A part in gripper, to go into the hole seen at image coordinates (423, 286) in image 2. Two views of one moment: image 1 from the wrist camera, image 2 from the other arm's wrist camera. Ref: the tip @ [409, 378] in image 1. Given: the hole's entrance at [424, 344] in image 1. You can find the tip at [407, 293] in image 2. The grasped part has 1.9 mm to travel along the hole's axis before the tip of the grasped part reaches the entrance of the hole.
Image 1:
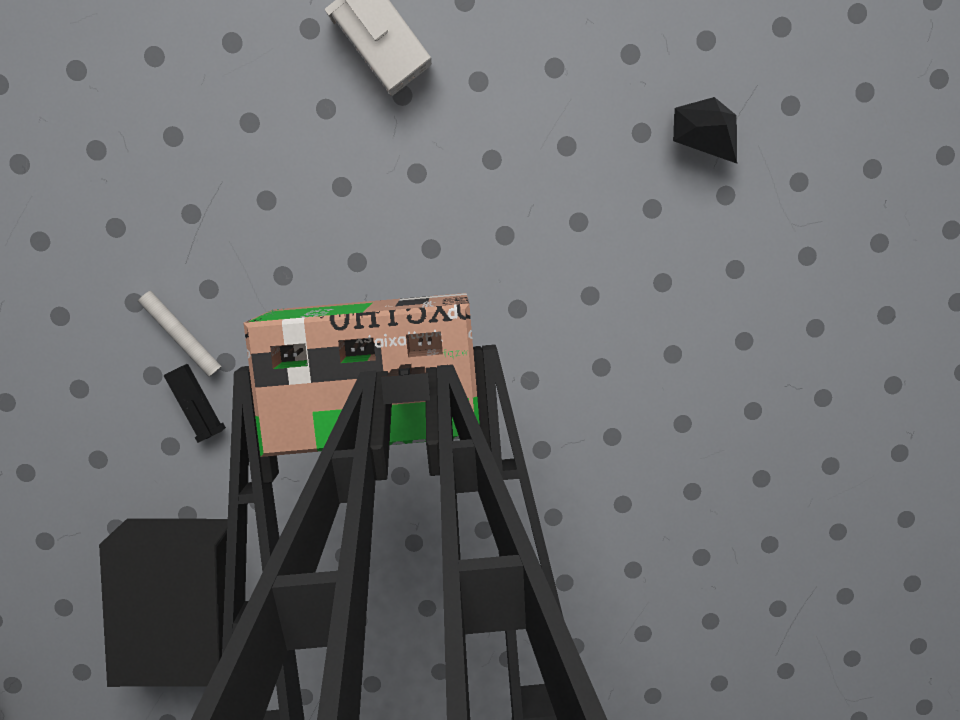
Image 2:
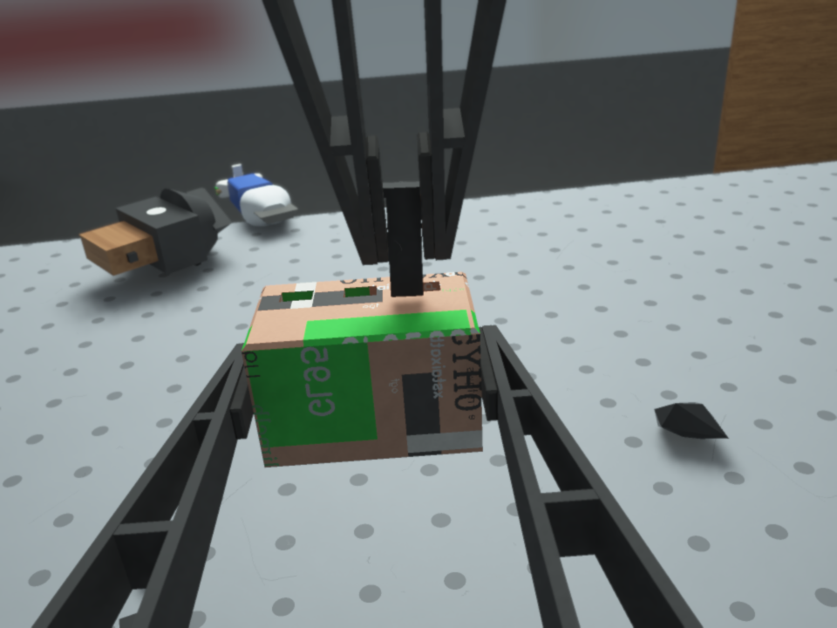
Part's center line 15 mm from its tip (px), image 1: [407, 384]
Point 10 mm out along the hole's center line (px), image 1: [423, 351]
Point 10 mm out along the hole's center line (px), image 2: [421, 245]
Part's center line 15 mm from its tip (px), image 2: [404, 225]
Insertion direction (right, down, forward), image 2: [0.06, 0.88, 0.46]
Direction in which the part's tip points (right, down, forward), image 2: [0.03, 0.93, 0.38]
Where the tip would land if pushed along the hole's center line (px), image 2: [407, 301]
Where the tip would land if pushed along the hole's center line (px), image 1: [409, 376]
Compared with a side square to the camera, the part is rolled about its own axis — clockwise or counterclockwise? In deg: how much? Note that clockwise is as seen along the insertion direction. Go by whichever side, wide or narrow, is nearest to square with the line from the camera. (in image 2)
0°
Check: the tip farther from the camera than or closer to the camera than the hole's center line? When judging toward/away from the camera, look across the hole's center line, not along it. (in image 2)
Closer
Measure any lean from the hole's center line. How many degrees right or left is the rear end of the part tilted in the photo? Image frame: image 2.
2° right.
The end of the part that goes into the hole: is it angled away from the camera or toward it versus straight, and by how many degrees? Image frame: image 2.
Toward the camera, 5°
